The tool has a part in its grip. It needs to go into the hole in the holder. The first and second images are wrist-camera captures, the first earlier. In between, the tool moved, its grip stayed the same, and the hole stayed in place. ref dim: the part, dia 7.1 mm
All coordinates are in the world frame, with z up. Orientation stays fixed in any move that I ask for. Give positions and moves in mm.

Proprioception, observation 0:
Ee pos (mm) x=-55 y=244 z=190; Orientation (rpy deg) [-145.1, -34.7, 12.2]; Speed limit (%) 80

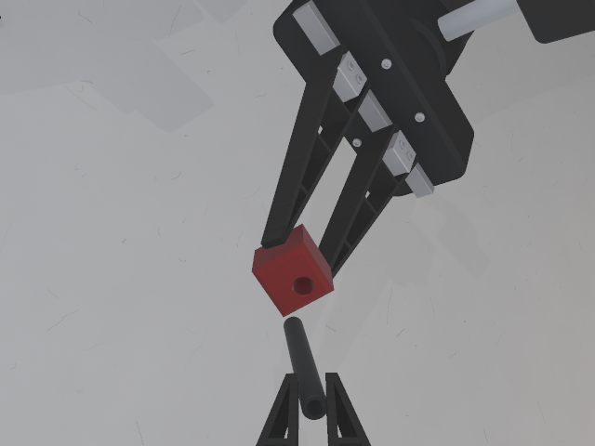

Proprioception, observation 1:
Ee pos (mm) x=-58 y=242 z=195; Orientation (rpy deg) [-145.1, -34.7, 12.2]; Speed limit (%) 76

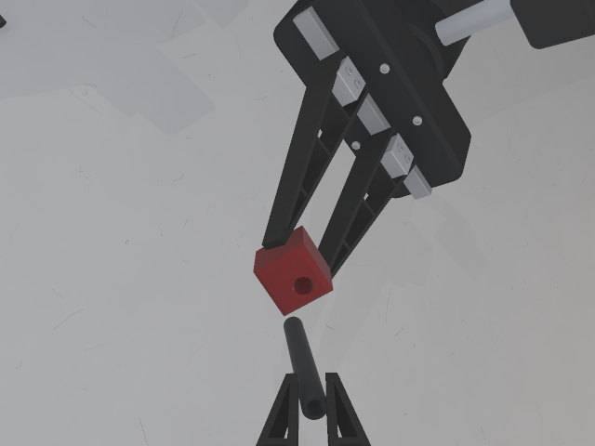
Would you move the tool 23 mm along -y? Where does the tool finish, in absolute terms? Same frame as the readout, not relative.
x=-58 y=219 z=195
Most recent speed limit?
76%
